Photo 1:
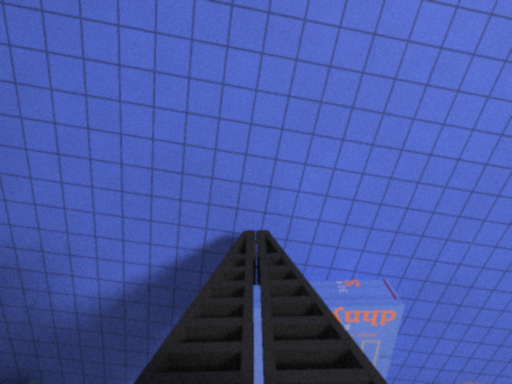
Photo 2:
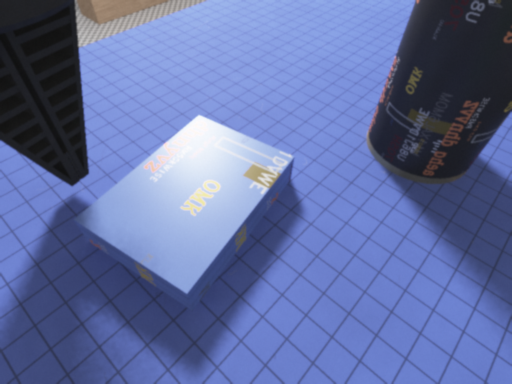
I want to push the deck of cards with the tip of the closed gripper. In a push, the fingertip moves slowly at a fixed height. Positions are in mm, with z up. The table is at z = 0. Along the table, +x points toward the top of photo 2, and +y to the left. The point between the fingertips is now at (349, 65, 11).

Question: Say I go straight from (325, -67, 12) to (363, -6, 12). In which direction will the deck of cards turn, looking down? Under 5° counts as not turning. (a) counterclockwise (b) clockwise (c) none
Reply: a

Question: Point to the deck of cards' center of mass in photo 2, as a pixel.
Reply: (196, 196)
